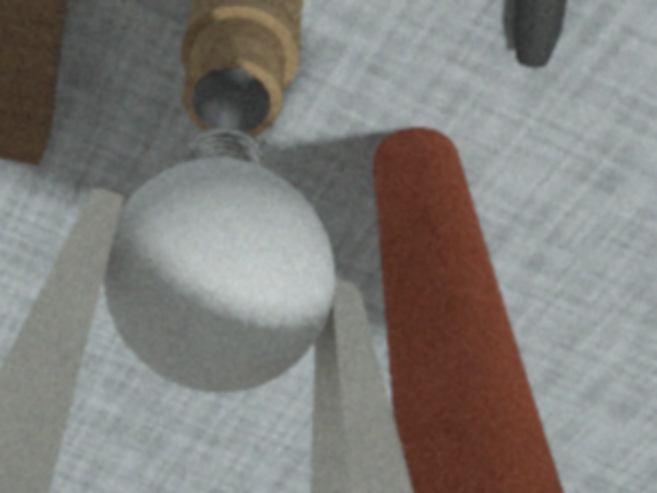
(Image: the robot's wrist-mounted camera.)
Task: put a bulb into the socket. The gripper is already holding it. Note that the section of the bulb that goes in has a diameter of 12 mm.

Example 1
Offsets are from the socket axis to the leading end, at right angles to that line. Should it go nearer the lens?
No
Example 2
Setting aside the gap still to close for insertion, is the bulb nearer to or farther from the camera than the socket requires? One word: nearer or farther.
nearer
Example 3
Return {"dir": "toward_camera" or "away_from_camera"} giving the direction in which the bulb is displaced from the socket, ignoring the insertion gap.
{"dir": "toward_camera"}
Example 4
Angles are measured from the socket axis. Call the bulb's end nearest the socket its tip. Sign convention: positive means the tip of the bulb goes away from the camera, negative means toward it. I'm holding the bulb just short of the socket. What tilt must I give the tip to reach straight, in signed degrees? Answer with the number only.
-11
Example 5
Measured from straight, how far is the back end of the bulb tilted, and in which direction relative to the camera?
11°, toward the camera
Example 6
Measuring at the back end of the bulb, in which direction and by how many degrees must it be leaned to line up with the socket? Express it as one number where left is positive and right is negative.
+3°
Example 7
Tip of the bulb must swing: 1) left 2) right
2
